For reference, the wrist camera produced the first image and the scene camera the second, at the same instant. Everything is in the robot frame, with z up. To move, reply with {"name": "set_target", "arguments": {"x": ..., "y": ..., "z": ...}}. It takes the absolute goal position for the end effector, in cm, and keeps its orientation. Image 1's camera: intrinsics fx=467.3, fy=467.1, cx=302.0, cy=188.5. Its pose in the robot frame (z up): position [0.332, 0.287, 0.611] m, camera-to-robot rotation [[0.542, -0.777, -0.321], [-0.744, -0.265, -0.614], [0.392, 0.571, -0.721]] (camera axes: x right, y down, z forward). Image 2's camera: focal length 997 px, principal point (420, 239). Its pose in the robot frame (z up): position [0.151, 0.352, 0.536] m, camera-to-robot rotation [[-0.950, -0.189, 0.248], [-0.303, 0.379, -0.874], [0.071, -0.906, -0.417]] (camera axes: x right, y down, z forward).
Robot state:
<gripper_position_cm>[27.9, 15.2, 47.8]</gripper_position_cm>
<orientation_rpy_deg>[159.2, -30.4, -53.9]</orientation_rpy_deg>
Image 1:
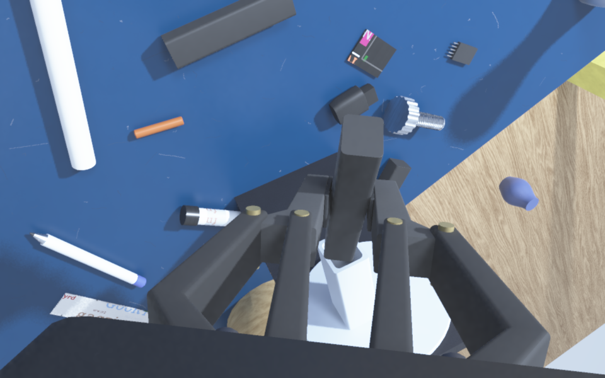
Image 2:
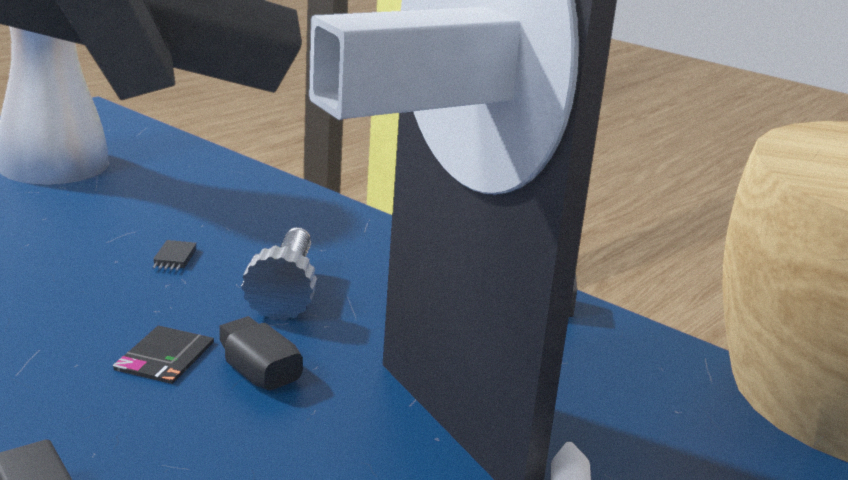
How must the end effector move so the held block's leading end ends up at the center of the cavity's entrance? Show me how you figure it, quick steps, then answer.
Now at [27.9, 15.2, 47.8]
Move by [-0.7, -1.1, -0.5]
x: 27.9 - 0.7 = 27.2
y: 15.2 - 1.1 = 14.1
z: 47.8 - 0.5 = 47.3
Answer: {"name": "set_target", "arguments": {"x": 27.2, "y": 14.1, "z": 47.3}}
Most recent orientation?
[159.2, -30.4, -53.9]
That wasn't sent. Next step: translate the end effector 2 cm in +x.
{"name": "set_target", "arguments": {"x": 29.9, "y": 15.2, "z": 47.8}}
